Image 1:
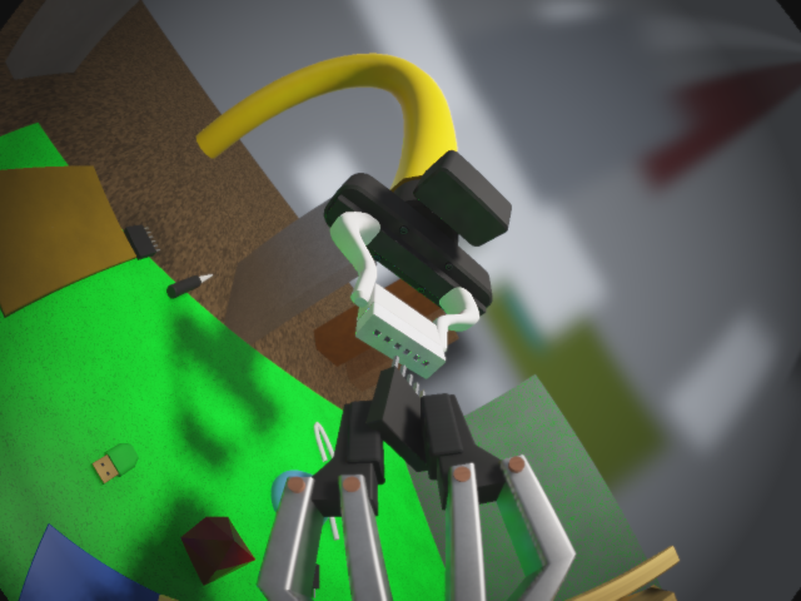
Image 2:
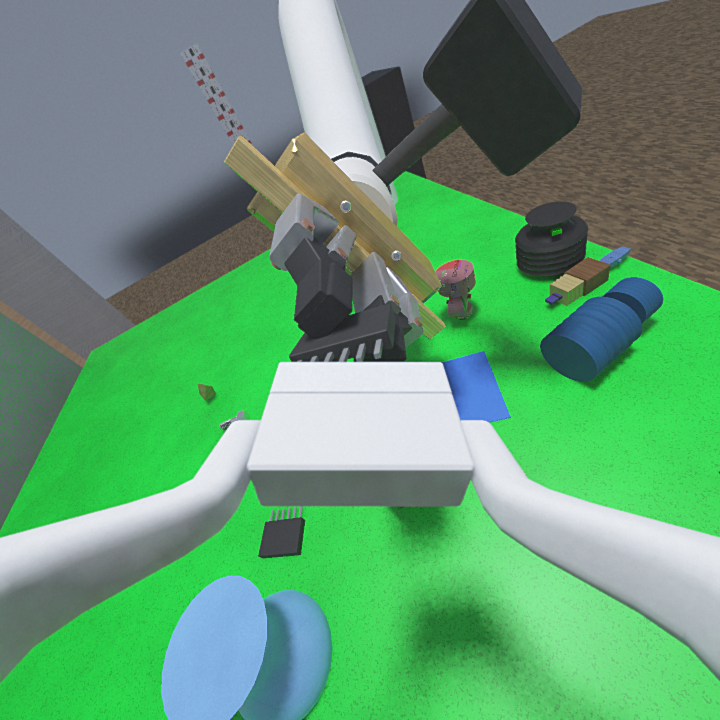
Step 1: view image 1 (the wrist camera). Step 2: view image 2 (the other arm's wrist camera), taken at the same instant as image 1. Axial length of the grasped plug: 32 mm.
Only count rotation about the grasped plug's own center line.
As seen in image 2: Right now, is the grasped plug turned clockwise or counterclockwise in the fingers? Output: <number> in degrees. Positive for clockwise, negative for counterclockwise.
+28
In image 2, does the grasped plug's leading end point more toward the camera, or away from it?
toward
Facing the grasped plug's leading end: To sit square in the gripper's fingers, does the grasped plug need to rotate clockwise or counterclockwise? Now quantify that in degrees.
counterclockwise, 28°
